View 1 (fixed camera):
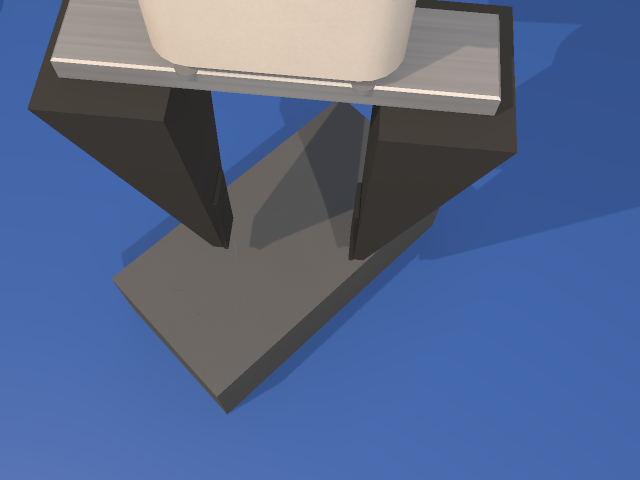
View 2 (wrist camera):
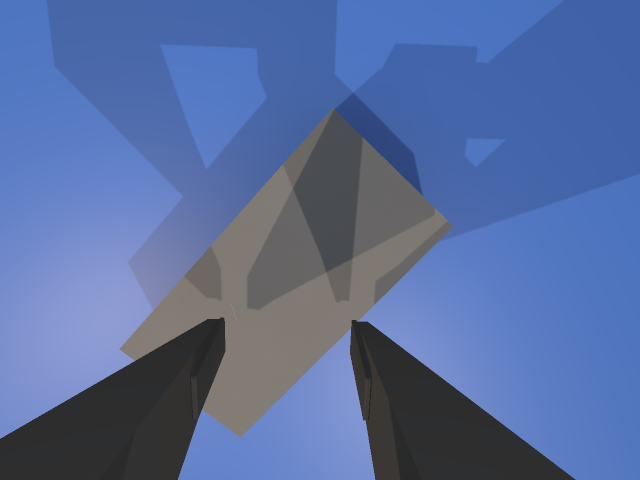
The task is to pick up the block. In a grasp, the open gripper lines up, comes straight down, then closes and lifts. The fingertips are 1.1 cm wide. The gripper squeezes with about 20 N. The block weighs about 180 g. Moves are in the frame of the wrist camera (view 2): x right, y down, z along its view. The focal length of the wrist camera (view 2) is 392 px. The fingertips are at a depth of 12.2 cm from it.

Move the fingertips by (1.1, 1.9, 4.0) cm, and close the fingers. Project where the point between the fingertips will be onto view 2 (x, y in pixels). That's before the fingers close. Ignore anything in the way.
(322, 356)

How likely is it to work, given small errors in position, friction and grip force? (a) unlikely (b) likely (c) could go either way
a

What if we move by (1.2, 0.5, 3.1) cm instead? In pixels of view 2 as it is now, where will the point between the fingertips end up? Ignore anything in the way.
(325, 328)
